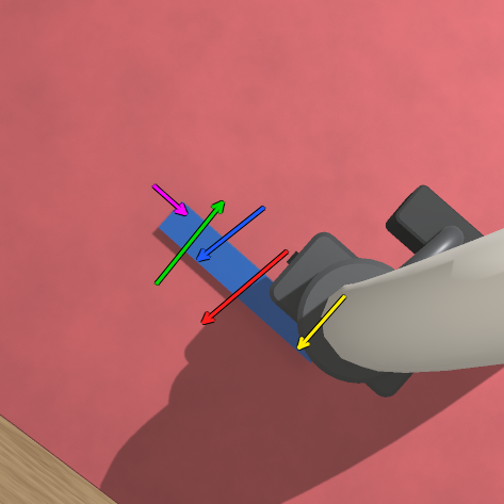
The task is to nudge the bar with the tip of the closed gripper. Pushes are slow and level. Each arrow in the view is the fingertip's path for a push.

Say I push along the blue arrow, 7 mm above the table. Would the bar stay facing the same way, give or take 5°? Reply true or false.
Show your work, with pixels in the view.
The push goes from [263, 208] to [199, 258].
In the view, it goes mostly left.
The center of mass is at [246, 281].
The push's line passes above the center of mass.
Pushing left, above the center of mass, turns it counterclockwise.
Answer: false
